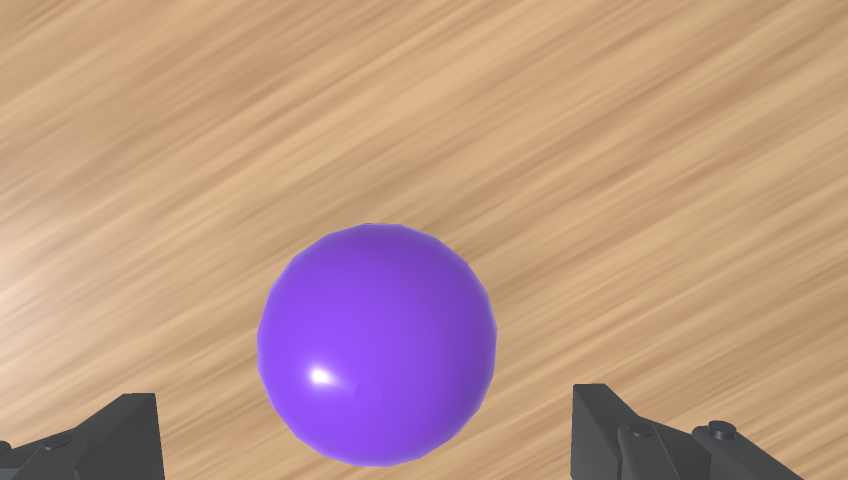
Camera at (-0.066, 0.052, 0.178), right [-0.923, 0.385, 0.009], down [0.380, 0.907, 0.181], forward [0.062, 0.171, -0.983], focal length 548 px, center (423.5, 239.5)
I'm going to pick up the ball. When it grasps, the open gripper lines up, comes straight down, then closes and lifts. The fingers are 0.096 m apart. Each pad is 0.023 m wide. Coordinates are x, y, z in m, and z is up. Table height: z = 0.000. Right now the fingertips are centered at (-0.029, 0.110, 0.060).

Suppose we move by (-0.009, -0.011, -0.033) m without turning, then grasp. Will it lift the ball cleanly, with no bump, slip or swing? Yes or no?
Yes

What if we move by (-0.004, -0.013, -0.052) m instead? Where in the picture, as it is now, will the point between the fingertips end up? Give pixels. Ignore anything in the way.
(376, 311)

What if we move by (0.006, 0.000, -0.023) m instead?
(353, 399)

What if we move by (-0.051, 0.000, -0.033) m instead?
(541, 309)

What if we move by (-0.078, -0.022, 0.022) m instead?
(702, 239)

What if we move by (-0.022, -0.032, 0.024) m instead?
(395, 307)

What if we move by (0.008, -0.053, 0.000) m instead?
(235, 243)

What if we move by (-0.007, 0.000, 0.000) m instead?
(392, 425)

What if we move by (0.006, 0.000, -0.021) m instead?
(355, 401)
